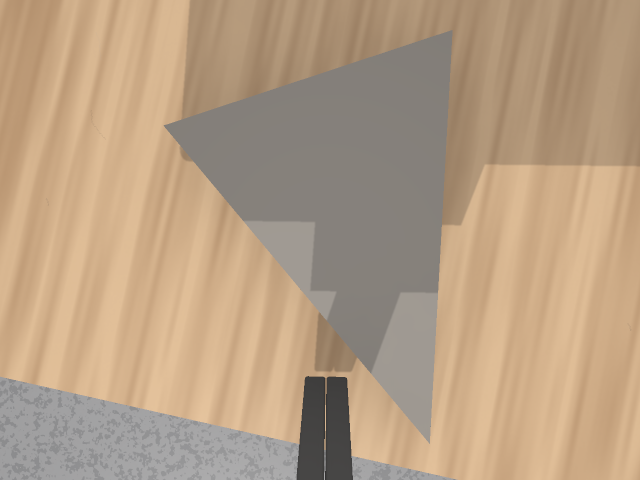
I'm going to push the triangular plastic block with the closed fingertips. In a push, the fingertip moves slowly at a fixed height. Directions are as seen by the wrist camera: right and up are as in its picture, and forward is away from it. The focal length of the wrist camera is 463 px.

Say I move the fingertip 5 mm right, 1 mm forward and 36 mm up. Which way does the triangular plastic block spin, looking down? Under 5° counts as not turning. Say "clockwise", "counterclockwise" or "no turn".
counterclockwise
